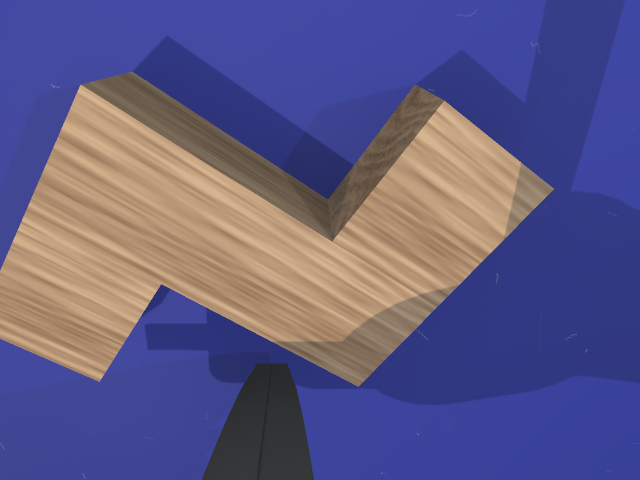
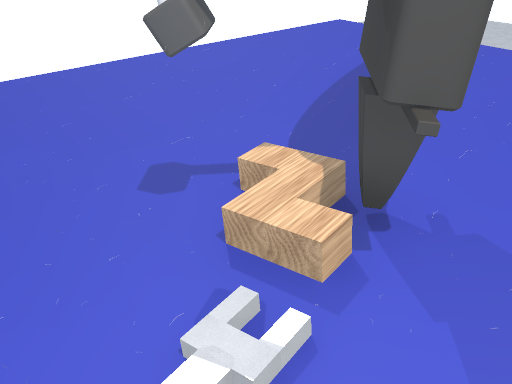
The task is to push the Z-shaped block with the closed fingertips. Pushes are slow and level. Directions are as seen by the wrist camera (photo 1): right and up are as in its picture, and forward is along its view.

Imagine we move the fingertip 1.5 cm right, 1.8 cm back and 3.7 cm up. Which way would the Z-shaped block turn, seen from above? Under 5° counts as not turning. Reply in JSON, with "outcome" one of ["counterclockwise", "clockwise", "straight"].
{"outcome": "counterclockwise"}
